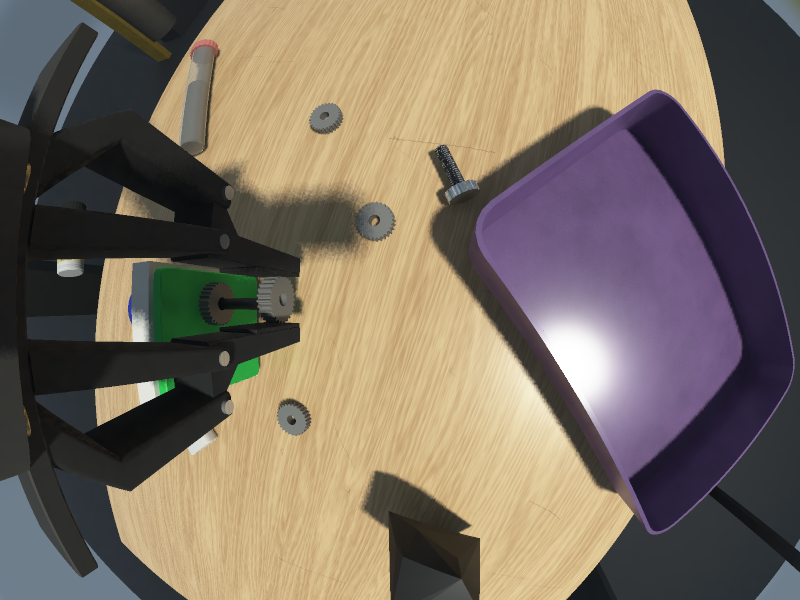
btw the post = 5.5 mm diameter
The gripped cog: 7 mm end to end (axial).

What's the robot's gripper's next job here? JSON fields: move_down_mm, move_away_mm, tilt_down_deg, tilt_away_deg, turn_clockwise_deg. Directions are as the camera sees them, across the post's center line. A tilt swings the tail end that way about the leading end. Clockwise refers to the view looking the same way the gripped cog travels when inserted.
{"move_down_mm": 2.4, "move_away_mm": -0.1, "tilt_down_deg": 0, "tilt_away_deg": 1, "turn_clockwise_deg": 0}
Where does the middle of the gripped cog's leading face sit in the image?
x=270, y=298
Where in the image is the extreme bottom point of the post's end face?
x=259, y=309
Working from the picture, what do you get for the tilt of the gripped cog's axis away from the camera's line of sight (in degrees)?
56
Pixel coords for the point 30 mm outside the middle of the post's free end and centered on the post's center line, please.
x=315, y=304
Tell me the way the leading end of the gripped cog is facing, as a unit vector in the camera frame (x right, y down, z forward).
[-0.99, 0.00, 0.17]
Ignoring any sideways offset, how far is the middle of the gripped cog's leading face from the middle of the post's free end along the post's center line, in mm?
6 mm
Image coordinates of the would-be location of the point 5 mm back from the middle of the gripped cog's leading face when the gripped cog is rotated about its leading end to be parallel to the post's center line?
x=279, y=298
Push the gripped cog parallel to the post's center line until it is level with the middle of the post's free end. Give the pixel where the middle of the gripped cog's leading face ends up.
x=259, y=298
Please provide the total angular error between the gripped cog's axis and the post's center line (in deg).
1
